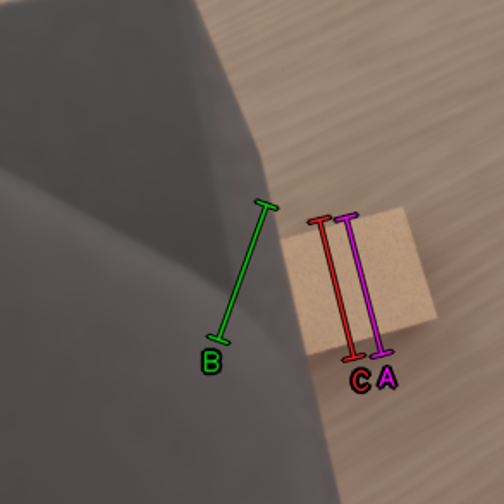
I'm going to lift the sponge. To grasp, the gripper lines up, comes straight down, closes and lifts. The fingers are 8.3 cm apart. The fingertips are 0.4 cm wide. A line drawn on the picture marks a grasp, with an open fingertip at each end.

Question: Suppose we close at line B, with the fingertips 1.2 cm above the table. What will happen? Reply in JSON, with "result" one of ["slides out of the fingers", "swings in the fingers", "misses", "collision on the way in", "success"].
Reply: {"result": "slides out of the fingers"}
